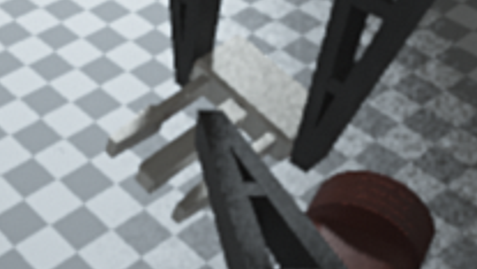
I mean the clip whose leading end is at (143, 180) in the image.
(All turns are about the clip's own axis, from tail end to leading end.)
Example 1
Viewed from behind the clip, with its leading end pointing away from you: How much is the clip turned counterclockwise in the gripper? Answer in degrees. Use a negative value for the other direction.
11
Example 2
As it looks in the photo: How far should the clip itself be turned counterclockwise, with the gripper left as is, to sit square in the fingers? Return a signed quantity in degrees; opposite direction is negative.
11
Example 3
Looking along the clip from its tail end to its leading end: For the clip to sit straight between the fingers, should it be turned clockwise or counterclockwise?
clockwise
